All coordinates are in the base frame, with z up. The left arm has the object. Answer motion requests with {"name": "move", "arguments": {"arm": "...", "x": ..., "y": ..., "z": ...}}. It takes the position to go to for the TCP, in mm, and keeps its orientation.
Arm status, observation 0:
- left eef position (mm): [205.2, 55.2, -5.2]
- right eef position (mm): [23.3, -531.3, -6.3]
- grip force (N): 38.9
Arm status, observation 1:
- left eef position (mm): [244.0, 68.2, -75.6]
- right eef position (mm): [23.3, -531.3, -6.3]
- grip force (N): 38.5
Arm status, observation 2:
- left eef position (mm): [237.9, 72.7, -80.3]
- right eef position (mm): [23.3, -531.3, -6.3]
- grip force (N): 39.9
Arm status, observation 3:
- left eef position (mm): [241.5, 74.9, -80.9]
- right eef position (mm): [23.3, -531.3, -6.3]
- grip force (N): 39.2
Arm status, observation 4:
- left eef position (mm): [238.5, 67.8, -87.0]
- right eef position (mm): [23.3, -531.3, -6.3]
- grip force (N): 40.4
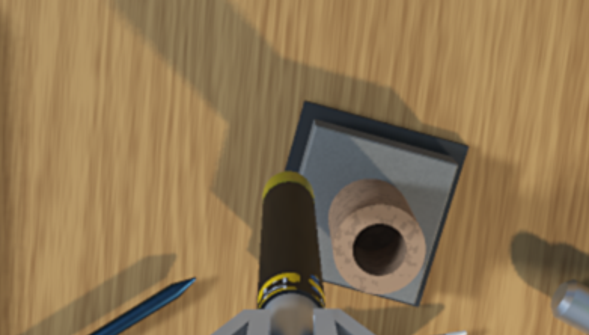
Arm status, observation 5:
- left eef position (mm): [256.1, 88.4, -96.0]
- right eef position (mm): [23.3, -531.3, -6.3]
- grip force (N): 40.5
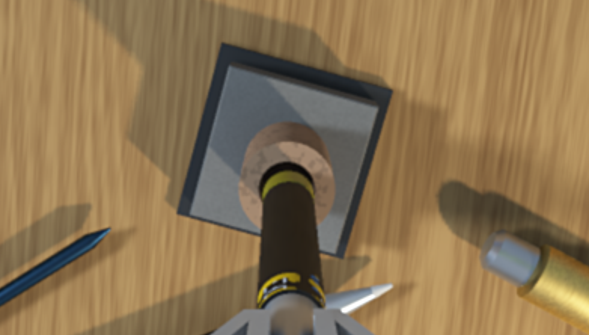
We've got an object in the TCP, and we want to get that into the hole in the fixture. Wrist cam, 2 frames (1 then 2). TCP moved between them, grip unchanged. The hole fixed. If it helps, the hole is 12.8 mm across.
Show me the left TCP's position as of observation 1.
[244.0, 68.2, -75.6]
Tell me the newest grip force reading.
40.5 N
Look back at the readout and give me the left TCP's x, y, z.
[256.1, 88.4, -96.0]
